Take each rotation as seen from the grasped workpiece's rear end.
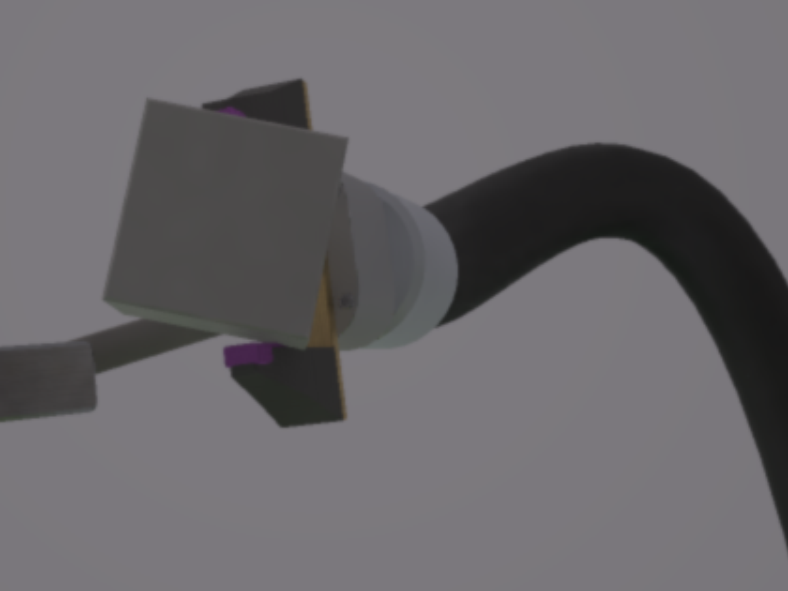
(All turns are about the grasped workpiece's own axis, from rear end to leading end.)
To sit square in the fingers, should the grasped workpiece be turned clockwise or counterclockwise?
clockwise
